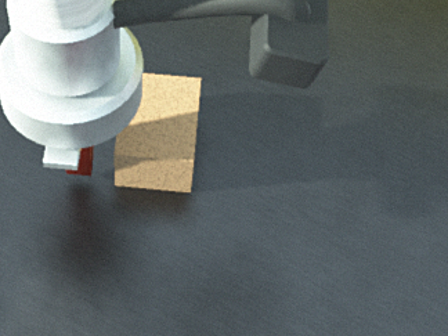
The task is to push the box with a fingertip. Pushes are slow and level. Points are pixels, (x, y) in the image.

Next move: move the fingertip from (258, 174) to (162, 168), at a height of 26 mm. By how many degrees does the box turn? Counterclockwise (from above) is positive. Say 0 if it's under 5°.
-29
